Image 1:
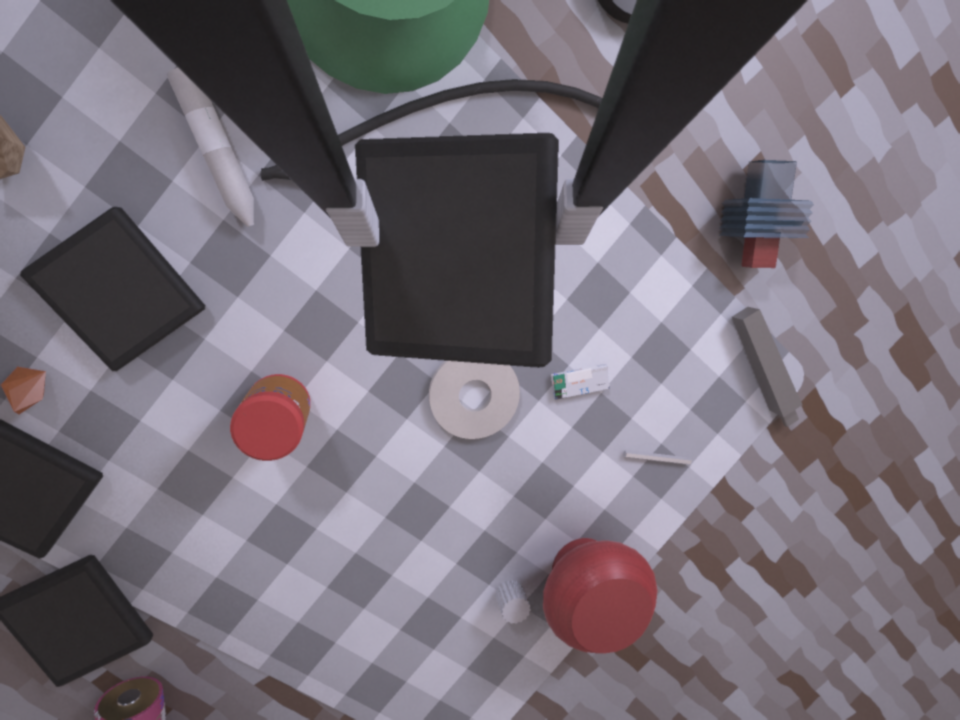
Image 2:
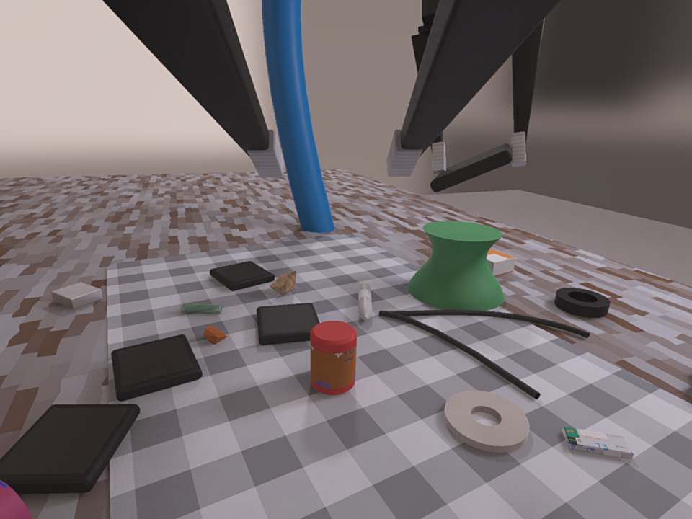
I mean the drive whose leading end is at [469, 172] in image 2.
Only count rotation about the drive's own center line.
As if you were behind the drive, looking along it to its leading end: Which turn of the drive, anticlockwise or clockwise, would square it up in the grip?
Anticlockwise
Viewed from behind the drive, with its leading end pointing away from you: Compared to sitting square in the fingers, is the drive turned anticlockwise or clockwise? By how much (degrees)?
Clockwise, 18 degrees
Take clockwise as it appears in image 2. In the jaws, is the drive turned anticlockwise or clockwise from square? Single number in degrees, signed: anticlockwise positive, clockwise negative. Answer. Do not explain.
18
